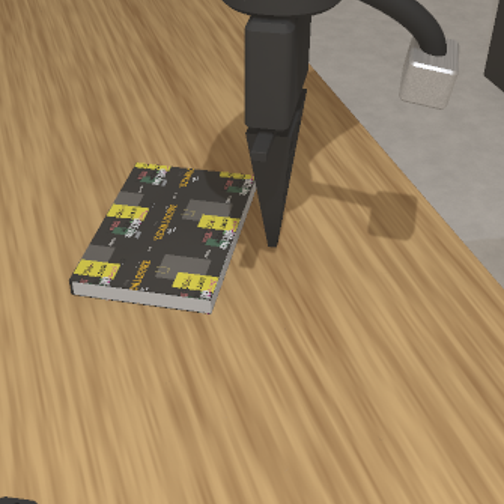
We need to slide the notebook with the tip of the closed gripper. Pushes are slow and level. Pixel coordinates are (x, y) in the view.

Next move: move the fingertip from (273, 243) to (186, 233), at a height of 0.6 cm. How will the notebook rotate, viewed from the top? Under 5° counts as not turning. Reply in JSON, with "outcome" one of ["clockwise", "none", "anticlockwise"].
{"outcome": "none"}
